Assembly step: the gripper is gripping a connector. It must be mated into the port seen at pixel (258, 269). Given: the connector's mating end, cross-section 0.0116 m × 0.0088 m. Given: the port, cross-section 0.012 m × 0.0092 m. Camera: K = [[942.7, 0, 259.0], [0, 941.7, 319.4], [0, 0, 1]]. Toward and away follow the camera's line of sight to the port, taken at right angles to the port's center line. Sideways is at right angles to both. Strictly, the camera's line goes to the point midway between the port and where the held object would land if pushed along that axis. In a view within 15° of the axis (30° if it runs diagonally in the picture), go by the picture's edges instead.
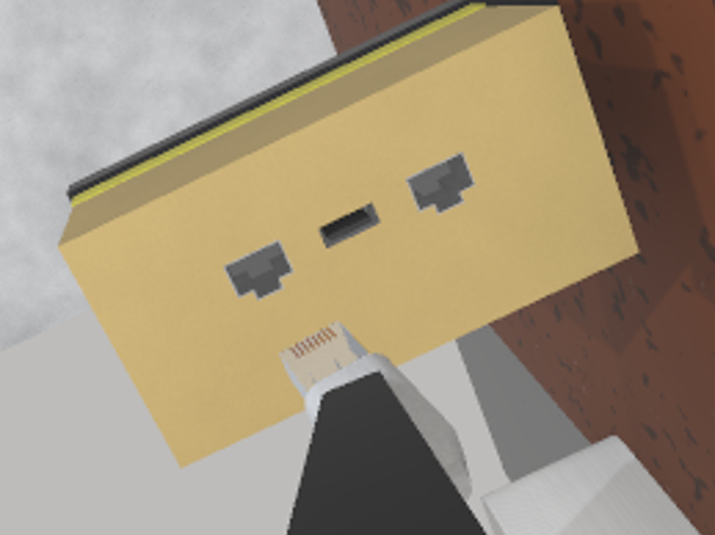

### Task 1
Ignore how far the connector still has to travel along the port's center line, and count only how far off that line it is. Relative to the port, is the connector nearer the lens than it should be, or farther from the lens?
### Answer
Farther

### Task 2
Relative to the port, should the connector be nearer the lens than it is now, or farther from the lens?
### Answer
Nearer

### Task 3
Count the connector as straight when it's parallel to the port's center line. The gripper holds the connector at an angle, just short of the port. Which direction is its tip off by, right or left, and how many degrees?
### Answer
Left, 8 degrees

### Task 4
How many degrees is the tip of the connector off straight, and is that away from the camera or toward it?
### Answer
14°, toward the camera

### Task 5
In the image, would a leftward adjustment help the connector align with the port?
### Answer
Yes
